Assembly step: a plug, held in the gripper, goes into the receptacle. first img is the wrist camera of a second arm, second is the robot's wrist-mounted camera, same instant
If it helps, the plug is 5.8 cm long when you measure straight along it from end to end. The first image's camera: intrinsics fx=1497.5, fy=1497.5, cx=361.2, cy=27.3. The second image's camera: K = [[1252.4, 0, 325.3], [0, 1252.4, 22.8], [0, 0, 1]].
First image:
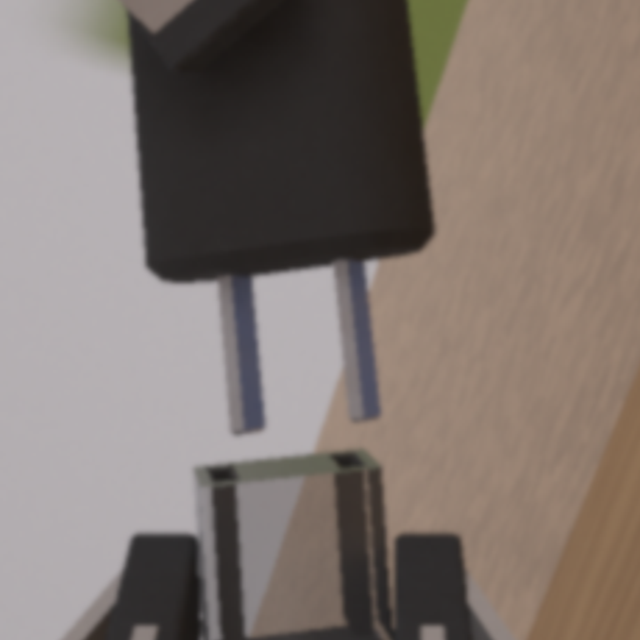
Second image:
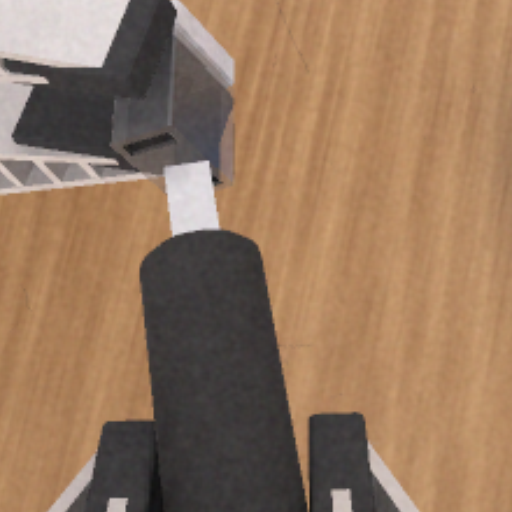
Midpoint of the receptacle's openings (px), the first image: (285, 466)
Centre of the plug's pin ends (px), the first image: (306, 427)
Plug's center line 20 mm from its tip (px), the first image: (287, 231)
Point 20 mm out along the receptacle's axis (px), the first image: (273, 266)
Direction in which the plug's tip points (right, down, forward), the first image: [0.11, 0.97, -0.24]
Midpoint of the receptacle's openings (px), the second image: (173, 165)
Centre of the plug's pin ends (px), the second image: (189, 192)
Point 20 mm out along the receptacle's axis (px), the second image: (168, 292)
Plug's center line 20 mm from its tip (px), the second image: (206, 313)
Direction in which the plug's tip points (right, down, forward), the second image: [-0.19, -0.71, 0.68]
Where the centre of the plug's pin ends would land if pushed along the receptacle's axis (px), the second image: (190, 171)
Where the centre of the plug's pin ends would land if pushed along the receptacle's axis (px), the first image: (308, 461)

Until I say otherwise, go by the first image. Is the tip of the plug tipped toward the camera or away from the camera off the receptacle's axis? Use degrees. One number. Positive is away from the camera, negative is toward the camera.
-10

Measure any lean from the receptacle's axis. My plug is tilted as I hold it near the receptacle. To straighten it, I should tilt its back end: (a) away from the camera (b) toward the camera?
b

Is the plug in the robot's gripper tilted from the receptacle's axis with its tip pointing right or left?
Right

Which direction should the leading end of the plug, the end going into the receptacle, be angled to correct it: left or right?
left

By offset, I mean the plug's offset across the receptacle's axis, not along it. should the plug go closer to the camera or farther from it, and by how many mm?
closer to the camera, 1.5 mm

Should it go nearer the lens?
Yes

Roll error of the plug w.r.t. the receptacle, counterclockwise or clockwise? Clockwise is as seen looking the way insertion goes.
Clockwise

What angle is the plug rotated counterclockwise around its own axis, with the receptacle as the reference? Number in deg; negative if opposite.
-27

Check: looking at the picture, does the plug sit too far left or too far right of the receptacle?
Too far right

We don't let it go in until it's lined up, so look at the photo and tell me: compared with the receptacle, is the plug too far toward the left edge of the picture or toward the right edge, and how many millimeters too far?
Toward the right edge, 2.4 mm

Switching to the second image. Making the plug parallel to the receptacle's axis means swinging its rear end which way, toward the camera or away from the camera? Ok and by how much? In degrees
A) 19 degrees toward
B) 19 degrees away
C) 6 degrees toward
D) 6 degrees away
D

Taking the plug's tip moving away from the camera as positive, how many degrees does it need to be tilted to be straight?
-6°

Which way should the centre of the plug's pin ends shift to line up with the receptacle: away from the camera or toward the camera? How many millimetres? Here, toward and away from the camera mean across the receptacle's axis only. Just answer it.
1.5 mm toward

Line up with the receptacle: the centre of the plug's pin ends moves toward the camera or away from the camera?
Toward

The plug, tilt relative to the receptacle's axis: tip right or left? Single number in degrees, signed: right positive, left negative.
-8
